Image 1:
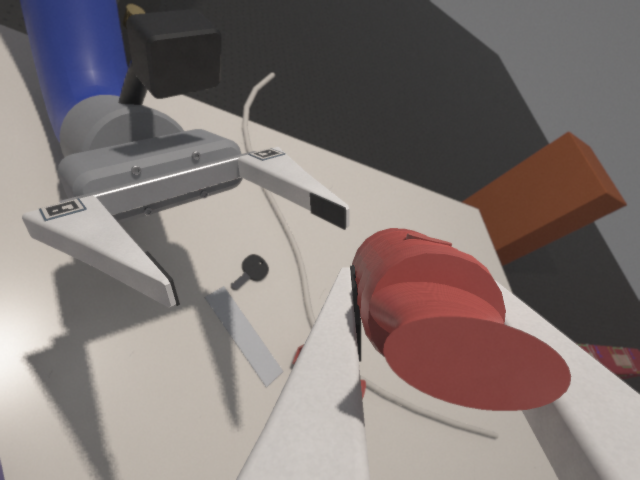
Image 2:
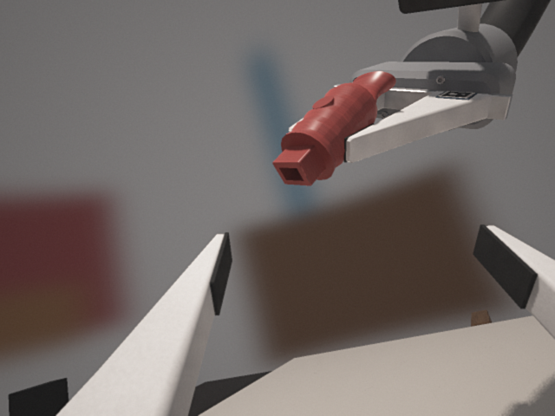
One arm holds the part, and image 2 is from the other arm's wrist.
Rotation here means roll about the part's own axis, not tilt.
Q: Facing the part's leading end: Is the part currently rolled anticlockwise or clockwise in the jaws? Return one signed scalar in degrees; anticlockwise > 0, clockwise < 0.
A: 14

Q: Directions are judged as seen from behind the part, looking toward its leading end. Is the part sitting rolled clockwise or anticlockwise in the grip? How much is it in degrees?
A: clockwise, 14 degrees

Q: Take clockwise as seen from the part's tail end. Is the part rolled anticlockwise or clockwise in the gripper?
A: clockwise
